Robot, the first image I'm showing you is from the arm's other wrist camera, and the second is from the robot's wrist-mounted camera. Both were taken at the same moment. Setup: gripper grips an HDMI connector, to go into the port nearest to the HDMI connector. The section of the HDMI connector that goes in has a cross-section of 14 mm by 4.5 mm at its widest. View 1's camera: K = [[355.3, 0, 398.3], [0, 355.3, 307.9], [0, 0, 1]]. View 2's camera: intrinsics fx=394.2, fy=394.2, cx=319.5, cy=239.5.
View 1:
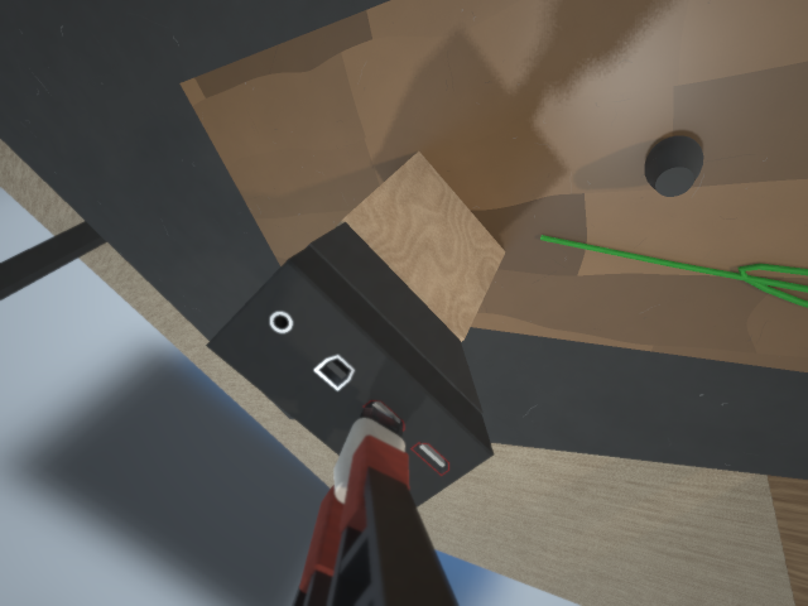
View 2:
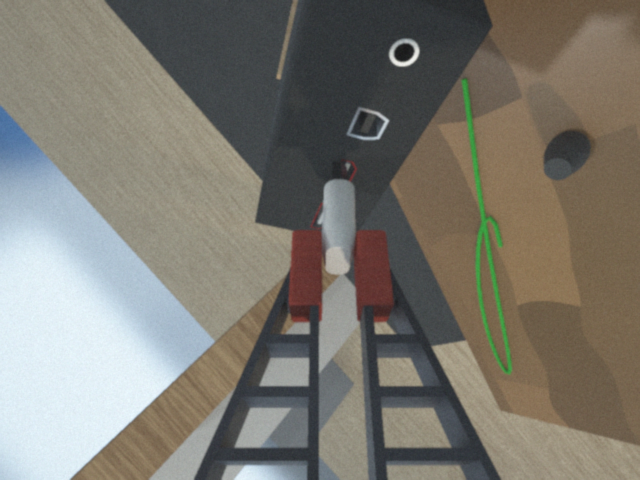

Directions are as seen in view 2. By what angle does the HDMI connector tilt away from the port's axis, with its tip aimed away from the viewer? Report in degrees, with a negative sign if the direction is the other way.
+7
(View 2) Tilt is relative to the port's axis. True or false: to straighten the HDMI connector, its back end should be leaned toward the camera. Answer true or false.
false
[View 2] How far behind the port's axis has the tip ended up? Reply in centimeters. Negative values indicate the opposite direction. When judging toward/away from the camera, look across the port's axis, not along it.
-0.04
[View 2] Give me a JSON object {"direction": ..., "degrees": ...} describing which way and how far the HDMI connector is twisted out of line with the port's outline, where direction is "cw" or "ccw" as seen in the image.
{"direction": "ccw", "degrees": 16}
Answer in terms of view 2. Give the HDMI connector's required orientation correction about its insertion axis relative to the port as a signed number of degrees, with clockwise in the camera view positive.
16°
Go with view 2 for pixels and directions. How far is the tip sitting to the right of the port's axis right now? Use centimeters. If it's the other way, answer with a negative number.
-0.11
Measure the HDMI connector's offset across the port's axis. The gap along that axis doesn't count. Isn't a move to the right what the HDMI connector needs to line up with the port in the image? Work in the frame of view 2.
Yes
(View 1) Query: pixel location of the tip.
(383, 420)
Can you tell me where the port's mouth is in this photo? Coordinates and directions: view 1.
(386, 416)
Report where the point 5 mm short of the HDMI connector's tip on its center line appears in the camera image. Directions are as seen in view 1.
(380, 429)
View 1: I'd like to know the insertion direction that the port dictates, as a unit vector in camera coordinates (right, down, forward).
[0.03, -0.33, 0.94]
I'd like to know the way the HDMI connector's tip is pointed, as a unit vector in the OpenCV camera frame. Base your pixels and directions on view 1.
[0.12, -0.26, 0.96]
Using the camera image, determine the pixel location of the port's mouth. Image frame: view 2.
(342, 177)
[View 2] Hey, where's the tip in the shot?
(339, 179)
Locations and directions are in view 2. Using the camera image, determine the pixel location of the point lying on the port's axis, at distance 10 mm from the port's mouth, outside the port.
(341, 202)
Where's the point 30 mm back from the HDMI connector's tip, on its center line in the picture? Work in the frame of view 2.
(337, 254)
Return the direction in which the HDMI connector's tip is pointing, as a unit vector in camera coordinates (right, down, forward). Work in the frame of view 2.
[0.04, -0.76, 0.65]
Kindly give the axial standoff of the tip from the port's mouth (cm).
0.10 cm
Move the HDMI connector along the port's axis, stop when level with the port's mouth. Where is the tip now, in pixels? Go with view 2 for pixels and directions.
(339, 176)
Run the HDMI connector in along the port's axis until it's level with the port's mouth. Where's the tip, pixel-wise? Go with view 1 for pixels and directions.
(383, 418)
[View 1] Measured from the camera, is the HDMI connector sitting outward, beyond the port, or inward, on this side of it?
Outward
